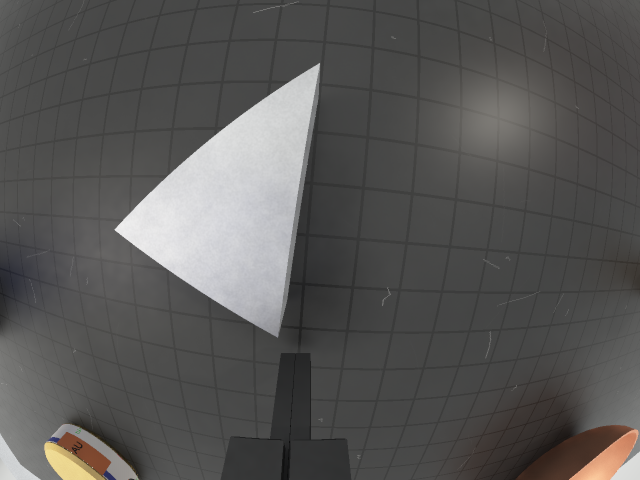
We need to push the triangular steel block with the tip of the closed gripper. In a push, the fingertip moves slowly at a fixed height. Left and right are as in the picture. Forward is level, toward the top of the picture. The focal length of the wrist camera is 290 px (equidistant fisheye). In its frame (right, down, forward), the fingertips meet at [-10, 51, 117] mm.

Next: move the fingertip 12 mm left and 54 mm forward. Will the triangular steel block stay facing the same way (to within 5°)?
No
